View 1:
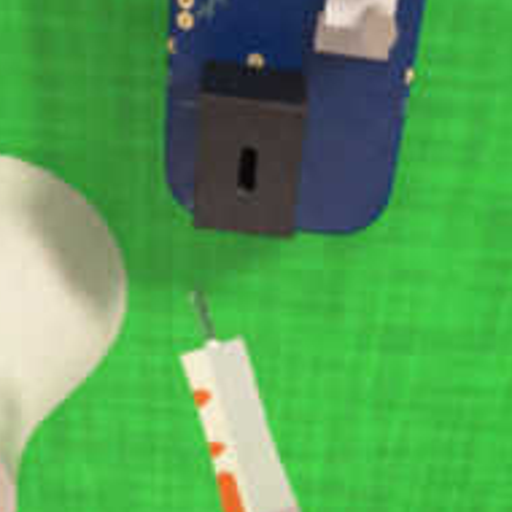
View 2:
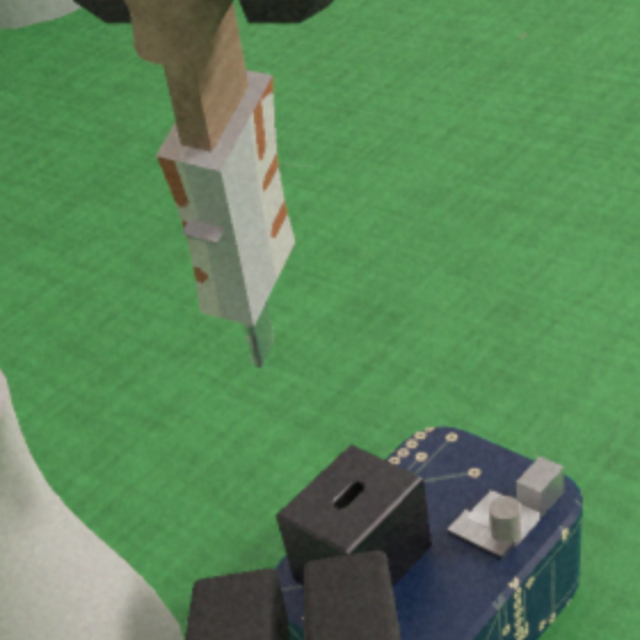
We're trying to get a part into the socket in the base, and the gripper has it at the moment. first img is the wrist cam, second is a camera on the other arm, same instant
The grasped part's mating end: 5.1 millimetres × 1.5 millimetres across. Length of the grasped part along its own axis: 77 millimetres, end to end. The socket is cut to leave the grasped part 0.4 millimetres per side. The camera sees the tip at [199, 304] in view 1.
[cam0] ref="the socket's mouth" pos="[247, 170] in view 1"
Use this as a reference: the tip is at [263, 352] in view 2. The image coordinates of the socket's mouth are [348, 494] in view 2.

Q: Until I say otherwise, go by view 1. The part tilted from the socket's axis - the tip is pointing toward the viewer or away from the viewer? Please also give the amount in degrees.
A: Toward, 9 degrees
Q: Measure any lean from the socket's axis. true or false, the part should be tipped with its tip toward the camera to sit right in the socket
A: false
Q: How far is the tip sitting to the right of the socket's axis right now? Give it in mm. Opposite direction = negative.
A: -4.4
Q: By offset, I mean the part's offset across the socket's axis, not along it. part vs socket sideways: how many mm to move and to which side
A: 4.4 mm, right
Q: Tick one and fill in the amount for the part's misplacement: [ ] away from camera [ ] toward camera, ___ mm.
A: Away from camera, 5.4 mm
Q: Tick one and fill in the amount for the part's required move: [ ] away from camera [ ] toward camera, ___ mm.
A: Toward camera, 5.4 mm
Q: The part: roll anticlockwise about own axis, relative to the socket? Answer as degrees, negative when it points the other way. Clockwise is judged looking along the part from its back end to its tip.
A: 18
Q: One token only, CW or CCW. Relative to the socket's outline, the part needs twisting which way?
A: CW
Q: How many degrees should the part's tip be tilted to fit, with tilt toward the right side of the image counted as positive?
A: 14°
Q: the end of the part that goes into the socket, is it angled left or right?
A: left
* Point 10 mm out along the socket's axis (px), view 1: [246, 200]
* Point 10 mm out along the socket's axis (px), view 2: [338, 445]
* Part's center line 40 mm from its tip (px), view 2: [211, 95]
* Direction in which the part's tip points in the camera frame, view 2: [0.09, 0.43, 0.90]
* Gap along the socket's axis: 28.3 mm
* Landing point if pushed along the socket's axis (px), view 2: [302, 505]
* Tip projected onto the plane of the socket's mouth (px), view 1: [211, 206]
